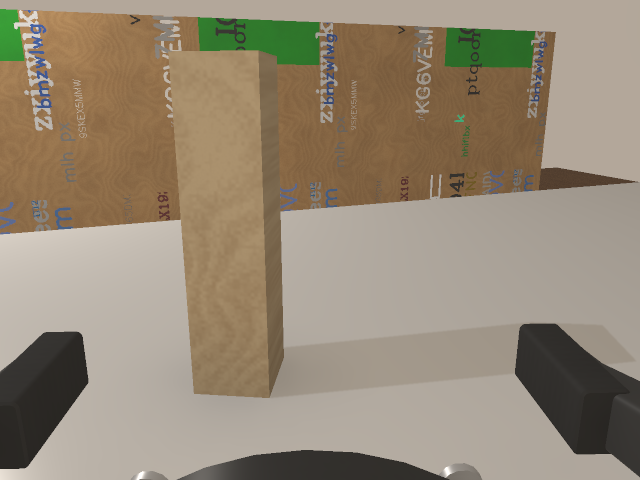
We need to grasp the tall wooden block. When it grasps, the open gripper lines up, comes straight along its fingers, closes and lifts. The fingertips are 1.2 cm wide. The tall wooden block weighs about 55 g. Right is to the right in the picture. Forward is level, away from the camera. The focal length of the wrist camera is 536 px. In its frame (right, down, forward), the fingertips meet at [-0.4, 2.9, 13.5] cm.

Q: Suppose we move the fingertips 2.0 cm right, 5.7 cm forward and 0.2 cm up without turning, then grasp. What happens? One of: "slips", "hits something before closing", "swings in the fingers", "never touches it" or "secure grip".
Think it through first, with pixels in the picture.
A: Open fingertips: [212, 275] and [517, 271]
Their height above the table: 4.1 cm
Way in: a finger hits the tall wooden block at [204, 268].
Answer: hits something before closing

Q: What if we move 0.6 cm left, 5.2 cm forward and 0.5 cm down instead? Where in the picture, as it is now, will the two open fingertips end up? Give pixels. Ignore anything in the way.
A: [134, 298] and [446, 293]
